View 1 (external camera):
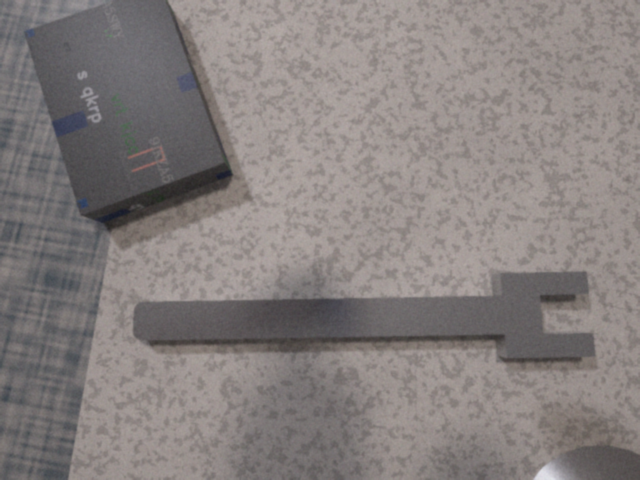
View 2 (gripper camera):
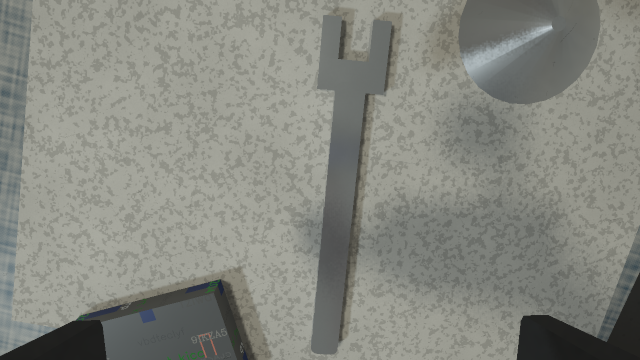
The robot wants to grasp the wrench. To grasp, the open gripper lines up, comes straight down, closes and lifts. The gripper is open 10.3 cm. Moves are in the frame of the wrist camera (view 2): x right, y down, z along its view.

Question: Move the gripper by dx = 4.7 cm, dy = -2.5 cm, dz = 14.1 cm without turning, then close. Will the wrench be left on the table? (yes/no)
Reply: no

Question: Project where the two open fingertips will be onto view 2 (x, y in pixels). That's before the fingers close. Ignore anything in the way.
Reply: (310, 207) and (484, 206)

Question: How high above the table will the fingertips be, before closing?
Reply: 0.5 cm

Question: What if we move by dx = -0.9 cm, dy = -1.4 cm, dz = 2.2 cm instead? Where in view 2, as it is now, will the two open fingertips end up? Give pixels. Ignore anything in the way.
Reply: (112, 271) and (452, 268)

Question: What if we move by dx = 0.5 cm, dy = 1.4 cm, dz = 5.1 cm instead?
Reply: (190, 329) and (466, 326)

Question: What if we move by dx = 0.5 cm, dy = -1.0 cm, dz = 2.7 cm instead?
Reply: (165, 280) and (492, 277)

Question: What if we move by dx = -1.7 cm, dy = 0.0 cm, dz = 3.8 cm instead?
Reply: (113, 302) and (415, 299)
